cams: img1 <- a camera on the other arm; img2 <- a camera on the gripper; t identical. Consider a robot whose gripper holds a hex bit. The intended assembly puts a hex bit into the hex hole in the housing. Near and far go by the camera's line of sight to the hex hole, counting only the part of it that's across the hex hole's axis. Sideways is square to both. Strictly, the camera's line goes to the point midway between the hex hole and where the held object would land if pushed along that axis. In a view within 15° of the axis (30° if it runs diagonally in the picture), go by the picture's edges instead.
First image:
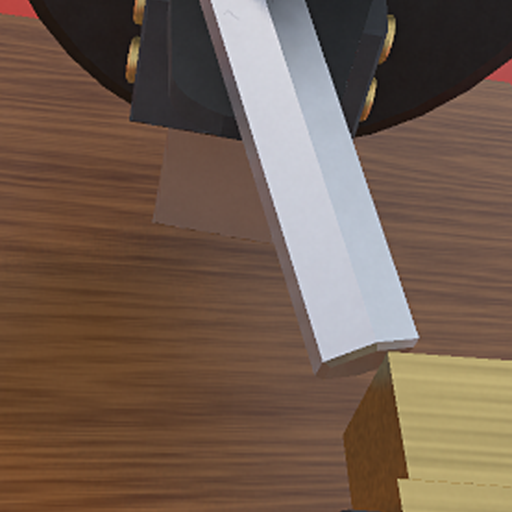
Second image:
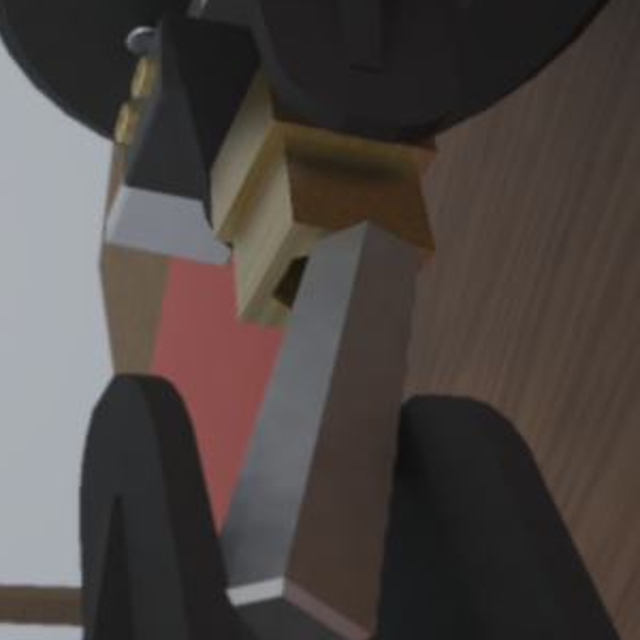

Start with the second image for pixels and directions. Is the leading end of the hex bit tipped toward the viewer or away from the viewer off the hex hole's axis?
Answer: Away

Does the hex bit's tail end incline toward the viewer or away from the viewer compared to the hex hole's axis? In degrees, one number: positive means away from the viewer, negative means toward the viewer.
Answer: -24.0

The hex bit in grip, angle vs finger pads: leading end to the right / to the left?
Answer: Right

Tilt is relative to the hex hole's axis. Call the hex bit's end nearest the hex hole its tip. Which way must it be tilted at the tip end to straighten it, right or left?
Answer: left

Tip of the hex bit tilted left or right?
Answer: Right

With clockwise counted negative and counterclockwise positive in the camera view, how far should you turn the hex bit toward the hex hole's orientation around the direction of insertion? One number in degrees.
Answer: -19.5°

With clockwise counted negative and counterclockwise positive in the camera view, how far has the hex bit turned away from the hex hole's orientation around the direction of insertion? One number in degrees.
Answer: +19.5°

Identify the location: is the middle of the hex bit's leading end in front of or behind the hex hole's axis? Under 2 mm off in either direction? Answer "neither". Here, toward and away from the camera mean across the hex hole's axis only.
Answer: In front

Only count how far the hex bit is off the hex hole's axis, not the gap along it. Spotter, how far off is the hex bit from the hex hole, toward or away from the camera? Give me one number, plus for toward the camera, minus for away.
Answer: +5.6 mm

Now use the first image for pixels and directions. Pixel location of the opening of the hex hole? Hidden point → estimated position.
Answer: (445, 401)

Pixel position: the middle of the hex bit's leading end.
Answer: (367, 363)

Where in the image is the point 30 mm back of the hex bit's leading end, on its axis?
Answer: (272, 69)

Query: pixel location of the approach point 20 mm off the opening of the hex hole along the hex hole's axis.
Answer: (411, 231)

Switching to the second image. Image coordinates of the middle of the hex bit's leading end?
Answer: (364, 268)

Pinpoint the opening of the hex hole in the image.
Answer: (331, 287)

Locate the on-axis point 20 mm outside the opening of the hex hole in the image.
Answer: (356, 461)

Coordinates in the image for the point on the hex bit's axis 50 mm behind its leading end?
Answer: (286, 625)

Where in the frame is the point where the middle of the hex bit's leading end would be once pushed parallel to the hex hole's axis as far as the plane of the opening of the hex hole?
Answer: (360, 241)

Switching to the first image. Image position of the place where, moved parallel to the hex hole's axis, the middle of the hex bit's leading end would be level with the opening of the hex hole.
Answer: (372, 396)
